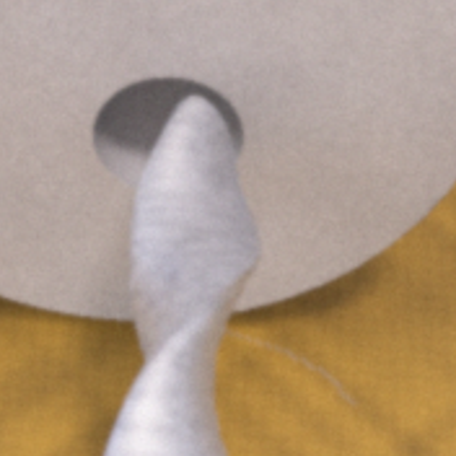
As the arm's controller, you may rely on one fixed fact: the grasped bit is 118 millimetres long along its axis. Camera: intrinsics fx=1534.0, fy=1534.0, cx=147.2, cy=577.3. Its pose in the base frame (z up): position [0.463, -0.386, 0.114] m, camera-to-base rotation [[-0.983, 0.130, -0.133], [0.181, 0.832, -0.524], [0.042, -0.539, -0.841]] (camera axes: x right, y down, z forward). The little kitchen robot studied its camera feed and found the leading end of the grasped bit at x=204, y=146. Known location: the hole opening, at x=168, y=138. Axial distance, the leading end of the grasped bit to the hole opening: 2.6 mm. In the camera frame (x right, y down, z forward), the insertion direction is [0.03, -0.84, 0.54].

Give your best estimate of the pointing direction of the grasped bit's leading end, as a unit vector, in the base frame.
[-0.26, -0.96, 0.00]
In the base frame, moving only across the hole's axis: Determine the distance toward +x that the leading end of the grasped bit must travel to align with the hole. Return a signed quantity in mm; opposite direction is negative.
2.9
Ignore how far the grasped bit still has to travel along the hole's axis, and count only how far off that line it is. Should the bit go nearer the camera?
No
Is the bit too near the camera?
Yes
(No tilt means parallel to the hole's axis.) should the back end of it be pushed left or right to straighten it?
right
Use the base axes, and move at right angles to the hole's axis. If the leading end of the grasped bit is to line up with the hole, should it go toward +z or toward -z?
-z
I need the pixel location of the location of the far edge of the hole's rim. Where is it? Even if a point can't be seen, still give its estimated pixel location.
x=167, y=195
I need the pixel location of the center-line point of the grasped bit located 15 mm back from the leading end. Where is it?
x=191, y=278
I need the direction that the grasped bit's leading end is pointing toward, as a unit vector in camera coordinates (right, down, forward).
[0.08, -0.84, 0.54]
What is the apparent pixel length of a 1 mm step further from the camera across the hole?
9.2
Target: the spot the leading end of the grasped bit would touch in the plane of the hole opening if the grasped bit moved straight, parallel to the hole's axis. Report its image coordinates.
x=204, y=125
